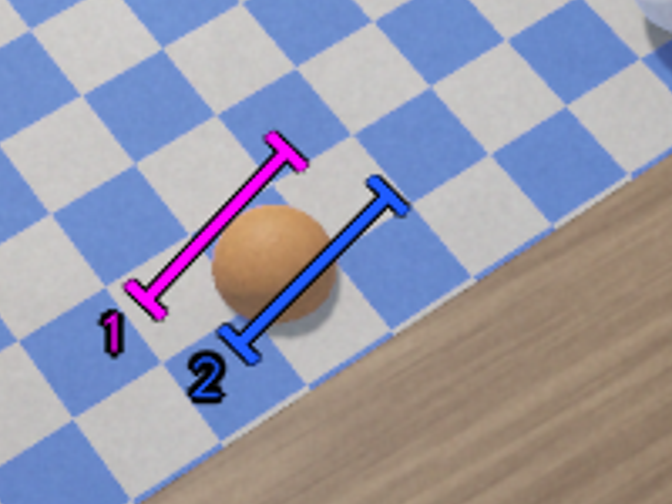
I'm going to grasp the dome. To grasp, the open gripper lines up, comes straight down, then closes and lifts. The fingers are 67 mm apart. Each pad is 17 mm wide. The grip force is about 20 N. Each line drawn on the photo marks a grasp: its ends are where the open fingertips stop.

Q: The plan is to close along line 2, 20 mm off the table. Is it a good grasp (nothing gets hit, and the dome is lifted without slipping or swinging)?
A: No.
